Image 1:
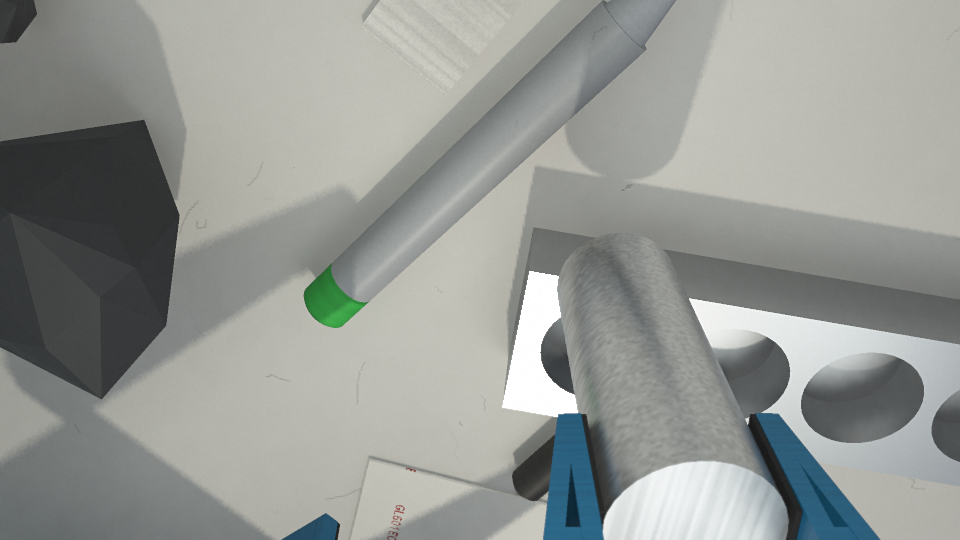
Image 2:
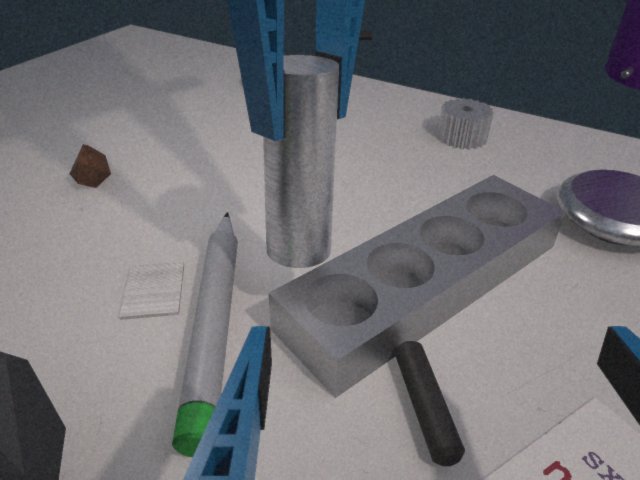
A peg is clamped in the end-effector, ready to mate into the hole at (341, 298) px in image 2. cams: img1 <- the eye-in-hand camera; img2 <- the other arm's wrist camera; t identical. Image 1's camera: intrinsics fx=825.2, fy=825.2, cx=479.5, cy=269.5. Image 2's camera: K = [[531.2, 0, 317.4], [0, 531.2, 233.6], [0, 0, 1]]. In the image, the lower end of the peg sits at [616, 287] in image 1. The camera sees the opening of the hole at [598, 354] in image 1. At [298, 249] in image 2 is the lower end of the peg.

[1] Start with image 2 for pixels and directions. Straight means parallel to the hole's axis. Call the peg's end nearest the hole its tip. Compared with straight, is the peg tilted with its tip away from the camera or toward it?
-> It's tilted with its tip toward the camera.
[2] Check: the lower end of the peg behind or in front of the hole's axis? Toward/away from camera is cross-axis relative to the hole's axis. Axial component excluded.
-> Behind
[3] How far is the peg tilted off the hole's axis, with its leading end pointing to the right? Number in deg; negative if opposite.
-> -0.9
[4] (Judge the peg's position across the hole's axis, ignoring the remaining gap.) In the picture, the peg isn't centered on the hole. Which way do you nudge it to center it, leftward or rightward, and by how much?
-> Rightward, 16.7 mm
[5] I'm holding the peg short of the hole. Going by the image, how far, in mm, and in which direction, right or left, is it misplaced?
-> 16.7 mm, left
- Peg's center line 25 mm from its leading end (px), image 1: [636, 349]
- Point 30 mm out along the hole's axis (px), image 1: [601, 440]
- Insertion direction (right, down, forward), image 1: [0.10, -0.51, 0.85]
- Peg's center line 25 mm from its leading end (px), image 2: [299, 193]
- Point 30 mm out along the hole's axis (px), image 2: [344, 237]
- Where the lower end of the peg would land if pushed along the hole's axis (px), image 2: [299, 266]
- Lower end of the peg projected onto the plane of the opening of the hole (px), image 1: [614, 266]
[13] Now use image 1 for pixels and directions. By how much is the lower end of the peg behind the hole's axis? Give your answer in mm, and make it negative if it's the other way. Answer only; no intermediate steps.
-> -24.3
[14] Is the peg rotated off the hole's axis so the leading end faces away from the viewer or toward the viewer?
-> Away
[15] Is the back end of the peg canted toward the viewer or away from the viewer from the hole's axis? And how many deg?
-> 3.4° toward
